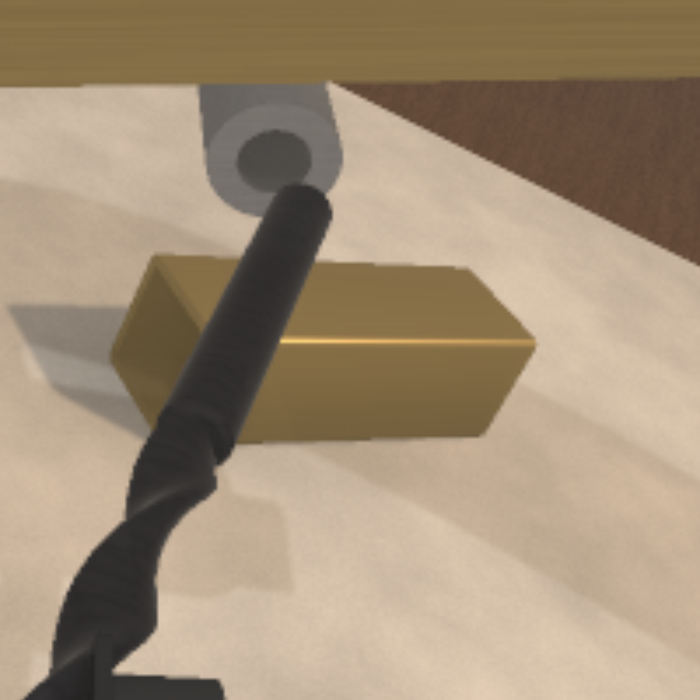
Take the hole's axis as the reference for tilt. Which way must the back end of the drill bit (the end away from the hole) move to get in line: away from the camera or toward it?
Away from the camera
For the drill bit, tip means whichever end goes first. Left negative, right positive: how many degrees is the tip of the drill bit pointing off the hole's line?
16°
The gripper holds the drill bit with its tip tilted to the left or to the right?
The tip is tilted to the right.
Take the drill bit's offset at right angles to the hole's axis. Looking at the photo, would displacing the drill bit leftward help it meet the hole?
Yes
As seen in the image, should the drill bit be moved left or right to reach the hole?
Left
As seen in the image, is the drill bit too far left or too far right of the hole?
Too far right
